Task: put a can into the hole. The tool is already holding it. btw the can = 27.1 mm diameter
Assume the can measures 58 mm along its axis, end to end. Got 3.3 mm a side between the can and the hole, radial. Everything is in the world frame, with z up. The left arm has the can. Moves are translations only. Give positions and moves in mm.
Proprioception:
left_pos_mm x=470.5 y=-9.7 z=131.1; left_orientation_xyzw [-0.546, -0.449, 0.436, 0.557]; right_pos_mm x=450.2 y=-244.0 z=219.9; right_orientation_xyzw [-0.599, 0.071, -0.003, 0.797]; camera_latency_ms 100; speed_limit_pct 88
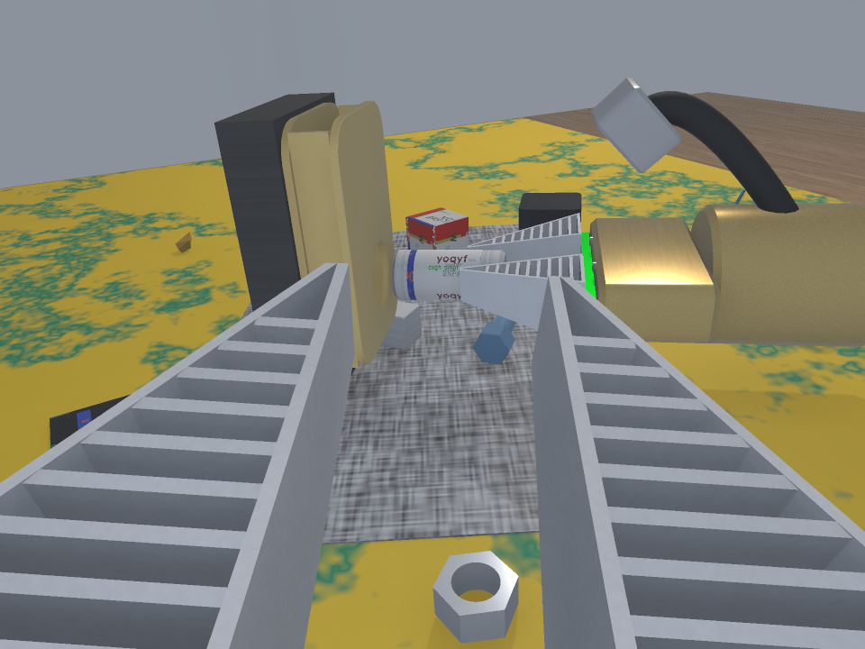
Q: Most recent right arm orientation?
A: [-0.599, 0.071, -0.003, 0.797]
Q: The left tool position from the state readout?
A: x=470.5 y=-9.7 z=131.1
